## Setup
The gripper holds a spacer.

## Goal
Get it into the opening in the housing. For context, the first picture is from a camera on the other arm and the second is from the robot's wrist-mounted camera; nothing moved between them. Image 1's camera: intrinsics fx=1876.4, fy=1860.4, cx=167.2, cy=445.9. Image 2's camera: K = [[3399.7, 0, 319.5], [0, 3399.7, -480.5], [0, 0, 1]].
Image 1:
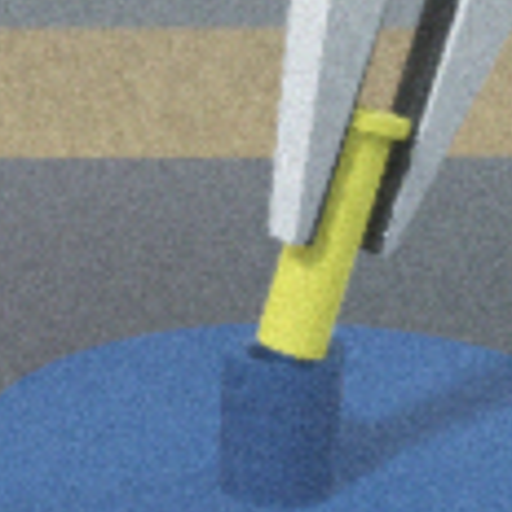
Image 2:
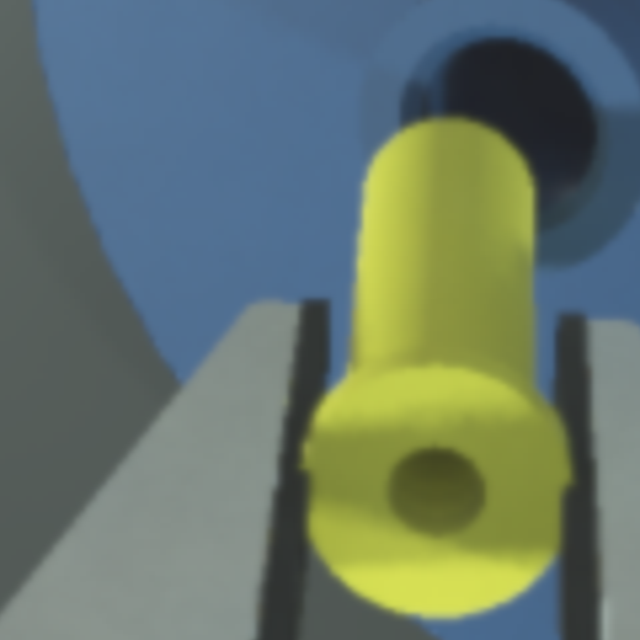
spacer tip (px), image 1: (290, 346)
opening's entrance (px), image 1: (284, 347)
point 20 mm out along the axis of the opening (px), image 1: (291, 211)
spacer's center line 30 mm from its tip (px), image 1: (354, 137)
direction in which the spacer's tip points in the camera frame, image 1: [-0.27, 0.92, 0.28]
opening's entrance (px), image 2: (503, 131)
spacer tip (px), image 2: (448, 197)
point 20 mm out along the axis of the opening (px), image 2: (397, 251)
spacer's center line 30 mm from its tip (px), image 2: (437, 452)
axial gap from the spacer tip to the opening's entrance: 1.9 mm
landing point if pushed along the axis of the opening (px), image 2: (458, 186)
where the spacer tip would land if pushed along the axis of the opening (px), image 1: (289, 359)

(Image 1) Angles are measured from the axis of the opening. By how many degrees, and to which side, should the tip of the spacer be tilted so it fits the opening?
14° to the right

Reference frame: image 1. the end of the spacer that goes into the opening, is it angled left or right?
left

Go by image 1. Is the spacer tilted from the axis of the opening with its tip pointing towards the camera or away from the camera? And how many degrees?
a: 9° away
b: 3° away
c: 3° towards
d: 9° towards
d

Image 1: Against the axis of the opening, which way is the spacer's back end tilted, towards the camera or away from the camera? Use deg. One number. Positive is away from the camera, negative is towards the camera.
+9

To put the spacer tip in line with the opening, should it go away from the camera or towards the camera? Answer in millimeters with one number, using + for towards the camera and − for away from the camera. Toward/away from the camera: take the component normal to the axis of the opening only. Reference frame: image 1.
-4.4

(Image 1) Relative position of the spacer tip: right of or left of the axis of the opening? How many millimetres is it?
right, 0.8 mm

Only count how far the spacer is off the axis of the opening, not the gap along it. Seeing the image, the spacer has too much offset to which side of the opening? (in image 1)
The right
